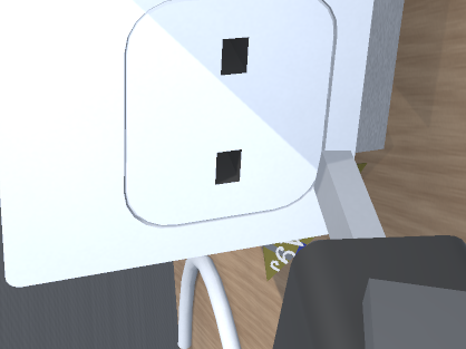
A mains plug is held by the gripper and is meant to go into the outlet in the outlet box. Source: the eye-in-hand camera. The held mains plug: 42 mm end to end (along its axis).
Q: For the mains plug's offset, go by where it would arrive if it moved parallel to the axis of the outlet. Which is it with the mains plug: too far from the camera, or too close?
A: Too far from the camera, 1.4 mm.
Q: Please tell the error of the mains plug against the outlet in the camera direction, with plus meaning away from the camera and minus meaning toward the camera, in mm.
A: +1.4 mm
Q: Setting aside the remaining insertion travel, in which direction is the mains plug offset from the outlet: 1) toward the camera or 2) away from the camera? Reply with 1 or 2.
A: 2
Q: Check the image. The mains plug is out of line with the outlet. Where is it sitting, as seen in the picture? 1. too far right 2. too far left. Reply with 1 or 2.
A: 1
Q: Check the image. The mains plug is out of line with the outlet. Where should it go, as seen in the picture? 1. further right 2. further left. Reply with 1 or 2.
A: 2
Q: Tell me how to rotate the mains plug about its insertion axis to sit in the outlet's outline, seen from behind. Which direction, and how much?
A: Counterclockwise, 4 degrees
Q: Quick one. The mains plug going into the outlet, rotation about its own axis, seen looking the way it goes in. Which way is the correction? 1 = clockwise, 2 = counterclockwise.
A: 2
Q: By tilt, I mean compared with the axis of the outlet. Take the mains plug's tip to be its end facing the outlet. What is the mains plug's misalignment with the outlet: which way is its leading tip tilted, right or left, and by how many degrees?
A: Right, 7 degrees
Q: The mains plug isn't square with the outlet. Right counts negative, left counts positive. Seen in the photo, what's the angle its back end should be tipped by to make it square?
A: -7°
